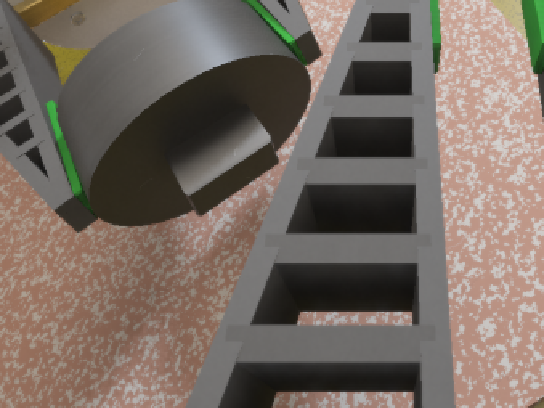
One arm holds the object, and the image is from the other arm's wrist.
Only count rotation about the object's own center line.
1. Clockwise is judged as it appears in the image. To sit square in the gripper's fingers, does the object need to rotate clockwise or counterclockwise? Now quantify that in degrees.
7° counterclockwise

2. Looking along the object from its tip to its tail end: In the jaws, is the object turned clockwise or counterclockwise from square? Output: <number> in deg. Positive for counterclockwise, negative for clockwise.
-7
